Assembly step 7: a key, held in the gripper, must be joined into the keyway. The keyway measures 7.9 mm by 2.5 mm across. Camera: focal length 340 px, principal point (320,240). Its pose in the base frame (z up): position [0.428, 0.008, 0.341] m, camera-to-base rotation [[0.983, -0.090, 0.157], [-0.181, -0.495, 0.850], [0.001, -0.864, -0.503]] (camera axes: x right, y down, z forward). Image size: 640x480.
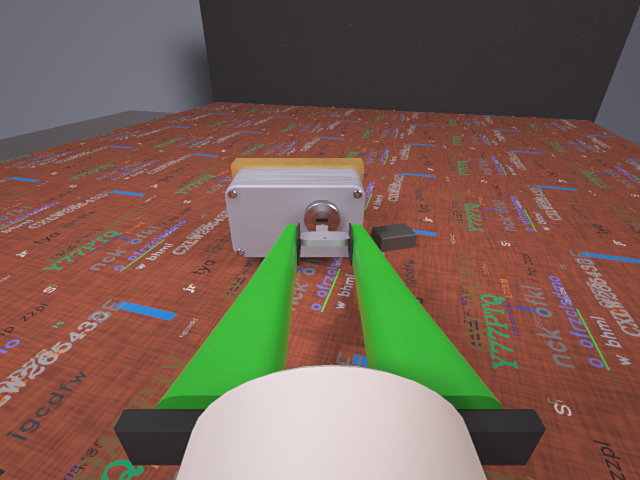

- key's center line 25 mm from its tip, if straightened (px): (322,246)
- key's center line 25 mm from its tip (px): (323,232)
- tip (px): (321,226)

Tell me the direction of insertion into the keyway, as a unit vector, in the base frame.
[0.18, 0.98, 0.00]

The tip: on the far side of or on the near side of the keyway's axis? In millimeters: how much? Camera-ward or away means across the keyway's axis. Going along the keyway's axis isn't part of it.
0 mm

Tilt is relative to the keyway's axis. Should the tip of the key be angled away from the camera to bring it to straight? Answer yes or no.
no

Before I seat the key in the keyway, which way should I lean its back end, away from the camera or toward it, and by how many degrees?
Away from the camera, by 19 degrees.
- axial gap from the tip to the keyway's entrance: 9 mm

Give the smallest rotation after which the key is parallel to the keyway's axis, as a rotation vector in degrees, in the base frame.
[19, -4, -1]
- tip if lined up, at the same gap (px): (322,226)

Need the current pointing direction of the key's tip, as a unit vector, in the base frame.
[0.15, 0.93, -0.33]
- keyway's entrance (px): (321,220)

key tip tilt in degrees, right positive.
-2

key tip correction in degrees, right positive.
2
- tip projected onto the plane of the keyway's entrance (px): (321,220)

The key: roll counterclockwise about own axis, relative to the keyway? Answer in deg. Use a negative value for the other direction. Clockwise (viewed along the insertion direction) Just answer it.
0

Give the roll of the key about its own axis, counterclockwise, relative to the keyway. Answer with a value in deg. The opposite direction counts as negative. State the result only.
0

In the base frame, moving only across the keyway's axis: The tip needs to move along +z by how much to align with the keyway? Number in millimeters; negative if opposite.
0
